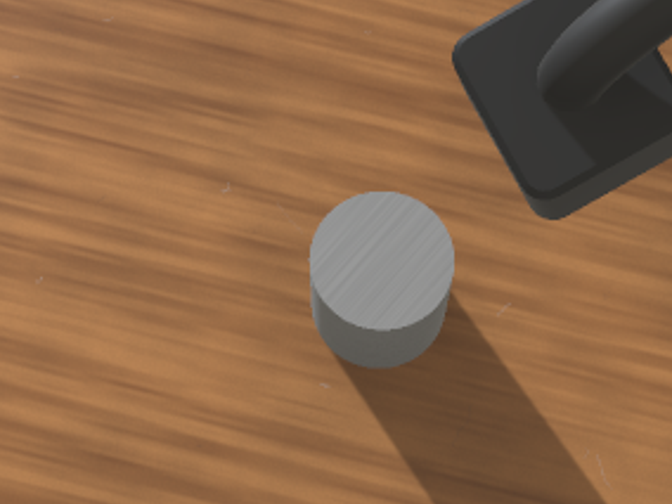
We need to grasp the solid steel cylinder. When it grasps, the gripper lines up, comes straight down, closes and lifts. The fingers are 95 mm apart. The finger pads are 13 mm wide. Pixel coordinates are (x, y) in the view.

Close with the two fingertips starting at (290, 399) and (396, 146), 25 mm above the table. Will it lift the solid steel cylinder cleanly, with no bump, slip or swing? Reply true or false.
true
